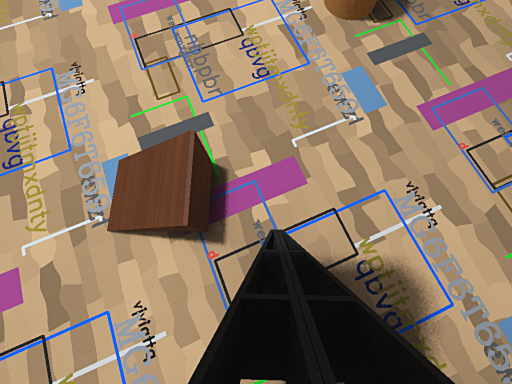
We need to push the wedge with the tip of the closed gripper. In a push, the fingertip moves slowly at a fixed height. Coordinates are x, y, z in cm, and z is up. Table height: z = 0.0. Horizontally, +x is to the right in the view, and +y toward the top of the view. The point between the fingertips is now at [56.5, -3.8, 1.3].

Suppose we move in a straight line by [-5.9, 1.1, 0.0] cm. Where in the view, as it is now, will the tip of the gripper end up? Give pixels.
[164, 219]

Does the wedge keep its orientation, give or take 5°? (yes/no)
no

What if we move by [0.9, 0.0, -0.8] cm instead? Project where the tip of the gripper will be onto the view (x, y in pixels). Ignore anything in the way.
[291, 240]

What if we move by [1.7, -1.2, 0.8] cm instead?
[313, 266]

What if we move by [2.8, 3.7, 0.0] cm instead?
[324, 172]

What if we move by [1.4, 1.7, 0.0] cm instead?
[301, 208]

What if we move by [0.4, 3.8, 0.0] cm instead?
[281, 170]
